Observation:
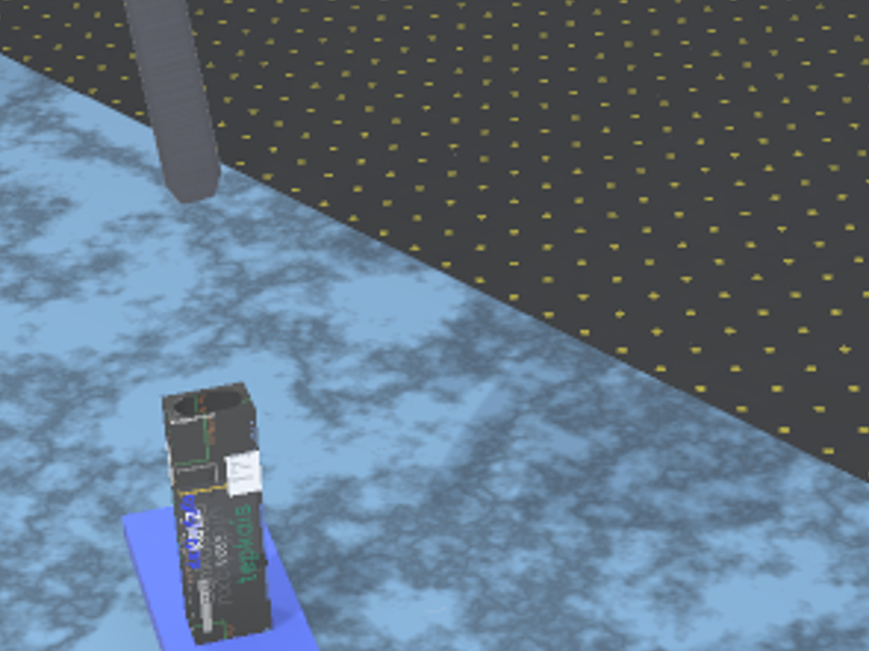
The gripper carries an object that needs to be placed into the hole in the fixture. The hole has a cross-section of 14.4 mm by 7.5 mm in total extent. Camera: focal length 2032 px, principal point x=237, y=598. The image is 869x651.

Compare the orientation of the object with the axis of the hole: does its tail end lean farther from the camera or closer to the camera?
Farther
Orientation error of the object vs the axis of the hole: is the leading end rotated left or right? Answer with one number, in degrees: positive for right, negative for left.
7.0
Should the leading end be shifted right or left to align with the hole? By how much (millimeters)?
Left, 2 mm
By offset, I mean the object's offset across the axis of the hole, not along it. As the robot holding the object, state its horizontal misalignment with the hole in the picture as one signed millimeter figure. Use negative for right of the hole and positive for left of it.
-2 mm
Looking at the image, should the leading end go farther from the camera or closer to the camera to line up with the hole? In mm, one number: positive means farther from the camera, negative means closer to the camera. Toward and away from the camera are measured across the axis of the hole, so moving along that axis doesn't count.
0
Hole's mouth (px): x=208, y=402
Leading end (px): x=198, y=199
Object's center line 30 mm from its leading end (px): x=164, y=44
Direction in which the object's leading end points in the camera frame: [0.20, 0.89, 0.40]
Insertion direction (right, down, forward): [0.07, 0.79, 0.61]
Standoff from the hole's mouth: 46 mm
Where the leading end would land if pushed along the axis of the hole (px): x=216, y=400
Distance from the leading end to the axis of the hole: 2 mm
